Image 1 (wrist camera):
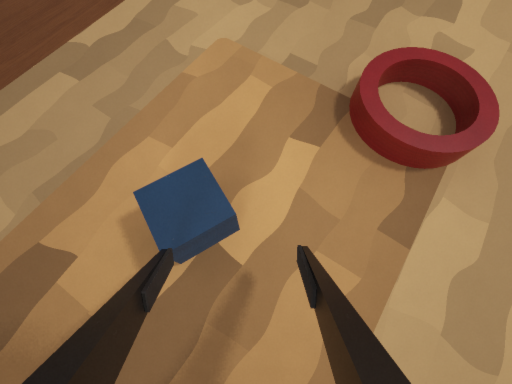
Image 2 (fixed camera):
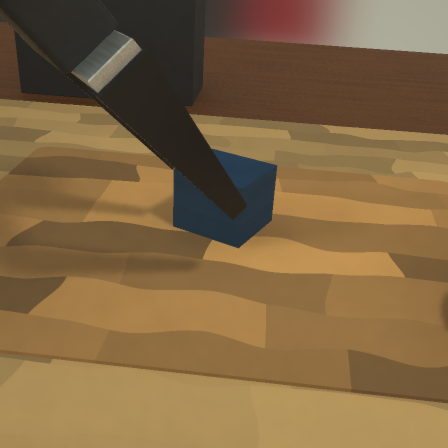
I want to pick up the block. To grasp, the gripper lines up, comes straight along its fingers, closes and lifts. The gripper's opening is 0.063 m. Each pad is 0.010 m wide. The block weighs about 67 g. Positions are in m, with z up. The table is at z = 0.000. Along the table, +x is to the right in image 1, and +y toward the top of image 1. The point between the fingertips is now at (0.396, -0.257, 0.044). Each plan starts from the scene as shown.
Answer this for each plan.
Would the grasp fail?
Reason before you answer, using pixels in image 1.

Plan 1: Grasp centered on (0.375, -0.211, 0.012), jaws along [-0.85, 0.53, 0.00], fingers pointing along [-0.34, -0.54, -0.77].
Open fingertips: (175, 173) and (248, 217)
Their height above the table: 0.012 m
Way in: clear.
The fingers overlap it by 0.023 m from their tips.
They meet a corner or a slope.
That's too steep for friction to hold.
Answer: Yes

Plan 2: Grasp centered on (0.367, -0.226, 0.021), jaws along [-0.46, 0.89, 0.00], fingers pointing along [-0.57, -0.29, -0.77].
Open fingertips: (176, 171) and (213, 254)
Their height above the table: 0.021 m
Way in: clear.
The fingers overlap it by 0.026 m from their tips.
Width at the pads: 0.043 m
Once gripped, the pads press on it head-on.
Weight: about 67 g
Center of mass: (191, 212)
The pads can hold that.
Answer: No
